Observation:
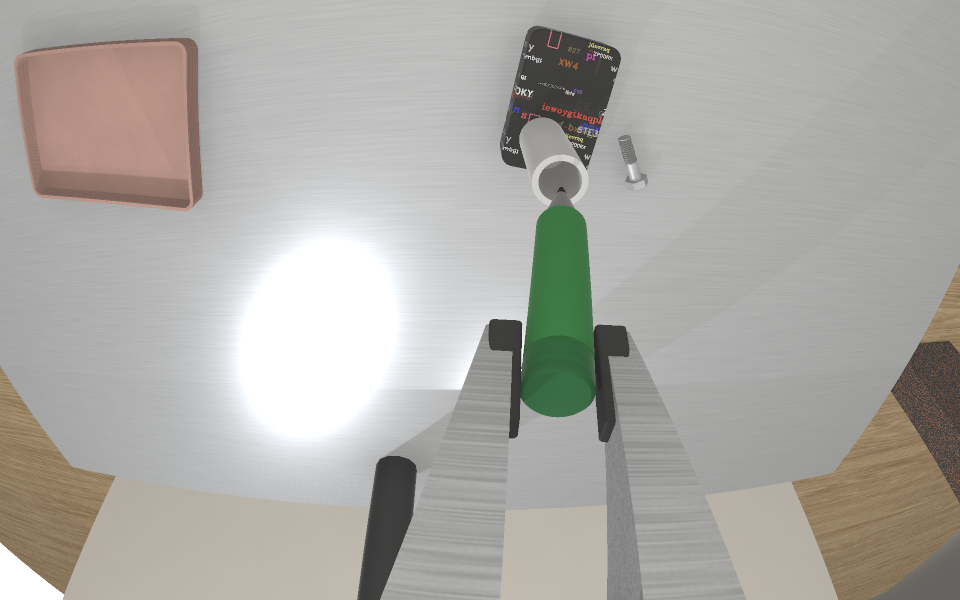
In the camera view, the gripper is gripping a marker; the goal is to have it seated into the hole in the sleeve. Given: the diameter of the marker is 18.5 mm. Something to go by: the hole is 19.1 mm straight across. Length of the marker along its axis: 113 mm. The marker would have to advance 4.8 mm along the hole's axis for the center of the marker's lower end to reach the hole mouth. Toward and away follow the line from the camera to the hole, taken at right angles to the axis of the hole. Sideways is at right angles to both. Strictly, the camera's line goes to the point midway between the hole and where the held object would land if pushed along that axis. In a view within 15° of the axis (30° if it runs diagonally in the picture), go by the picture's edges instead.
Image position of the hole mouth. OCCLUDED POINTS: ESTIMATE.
[560, 181]
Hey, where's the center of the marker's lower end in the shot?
[561, 188]
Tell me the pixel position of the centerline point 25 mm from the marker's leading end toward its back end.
[561, 216]
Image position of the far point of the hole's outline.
[568, 200]
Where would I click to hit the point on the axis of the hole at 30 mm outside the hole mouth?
[572, 211]
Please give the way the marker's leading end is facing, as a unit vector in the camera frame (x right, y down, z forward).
[0.15, -0.63, 0.76]
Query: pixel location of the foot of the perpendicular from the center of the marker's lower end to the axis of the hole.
[562, 186]
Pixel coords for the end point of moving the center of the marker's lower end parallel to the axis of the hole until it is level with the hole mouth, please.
[559, 184]
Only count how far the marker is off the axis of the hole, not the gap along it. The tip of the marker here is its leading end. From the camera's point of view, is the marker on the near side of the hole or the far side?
The far side.
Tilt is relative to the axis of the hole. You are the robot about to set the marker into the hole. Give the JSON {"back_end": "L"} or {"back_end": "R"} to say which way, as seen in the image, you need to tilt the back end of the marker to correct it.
{"back_end": "R"}
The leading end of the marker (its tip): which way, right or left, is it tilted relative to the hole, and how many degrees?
Right, 9°
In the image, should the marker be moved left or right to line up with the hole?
Right
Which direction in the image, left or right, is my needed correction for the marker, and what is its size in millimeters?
Right, 0.8 mm
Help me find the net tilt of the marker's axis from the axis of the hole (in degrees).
9
